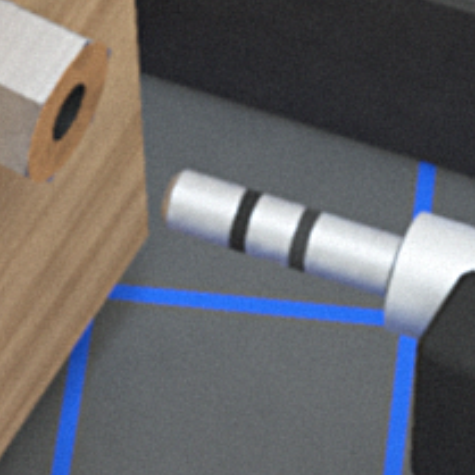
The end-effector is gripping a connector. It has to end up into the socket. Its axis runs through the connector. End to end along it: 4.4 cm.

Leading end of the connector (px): (169, 196)
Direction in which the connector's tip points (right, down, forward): [-0.94, -0.30, 0.15]
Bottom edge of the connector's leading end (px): (162, 217)
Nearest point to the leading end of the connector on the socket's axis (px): (179, 165)

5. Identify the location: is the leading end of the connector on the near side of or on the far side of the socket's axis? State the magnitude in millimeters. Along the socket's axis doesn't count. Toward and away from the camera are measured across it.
Far side, 0.9 mm
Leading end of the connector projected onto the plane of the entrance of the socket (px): (58, 143)

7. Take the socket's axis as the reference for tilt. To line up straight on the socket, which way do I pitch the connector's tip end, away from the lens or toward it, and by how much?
Away from the lens, 4°

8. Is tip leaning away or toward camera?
toward
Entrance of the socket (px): (68, 112)

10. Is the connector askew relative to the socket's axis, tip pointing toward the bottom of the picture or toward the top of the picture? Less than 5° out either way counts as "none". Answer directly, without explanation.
Down

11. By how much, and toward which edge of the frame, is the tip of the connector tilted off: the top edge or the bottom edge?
8° toward the bottom edge
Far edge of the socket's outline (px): (77, 116)
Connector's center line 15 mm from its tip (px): (421, 276)
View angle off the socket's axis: 72°
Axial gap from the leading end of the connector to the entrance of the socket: 7.2 mm
